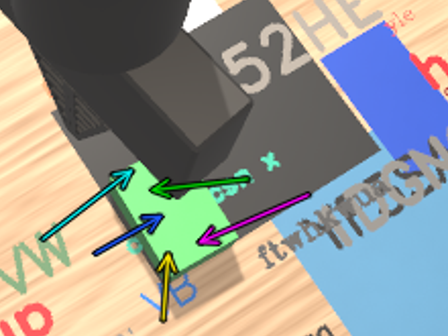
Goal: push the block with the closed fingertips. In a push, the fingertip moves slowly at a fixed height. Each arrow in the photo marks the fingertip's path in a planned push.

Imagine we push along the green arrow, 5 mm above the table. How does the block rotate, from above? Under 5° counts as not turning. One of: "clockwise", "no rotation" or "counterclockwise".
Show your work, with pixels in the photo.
The push goes from (247, 179) to (152, 190).
In the photo, it goes mostly left.
The center of mass is at (171, 212).
The push's line passes above the center of mass.
Pushing left, above the center of mass, turns it counterclockwise.
Answer: counterclockwise
